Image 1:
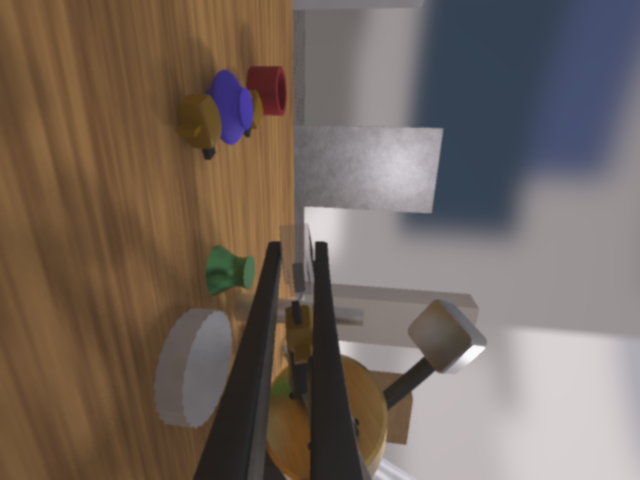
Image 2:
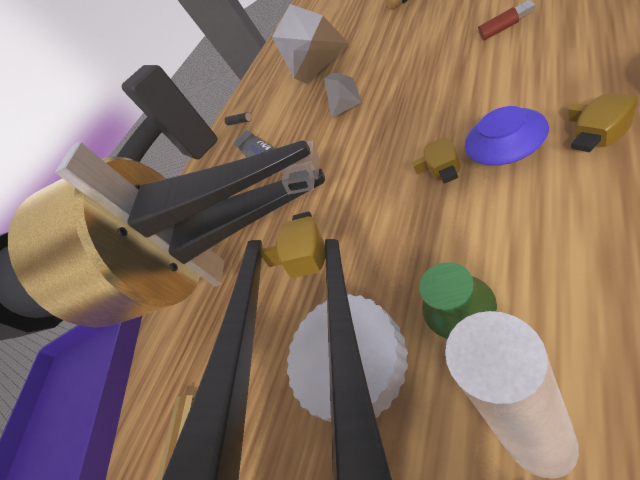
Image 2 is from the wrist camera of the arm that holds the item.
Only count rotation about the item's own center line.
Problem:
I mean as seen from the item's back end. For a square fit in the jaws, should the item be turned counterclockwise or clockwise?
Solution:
Clockwise

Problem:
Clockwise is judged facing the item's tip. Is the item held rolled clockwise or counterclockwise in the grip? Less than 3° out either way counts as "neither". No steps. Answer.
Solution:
Clockwise

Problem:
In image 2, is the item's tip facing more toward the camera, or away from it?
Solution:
Away

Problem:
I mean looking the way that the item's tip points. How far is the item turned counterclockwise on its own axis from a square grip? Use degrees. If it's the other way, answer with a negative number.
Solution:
18

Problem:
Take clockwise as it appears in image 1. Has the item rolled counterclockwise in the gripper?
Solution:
No
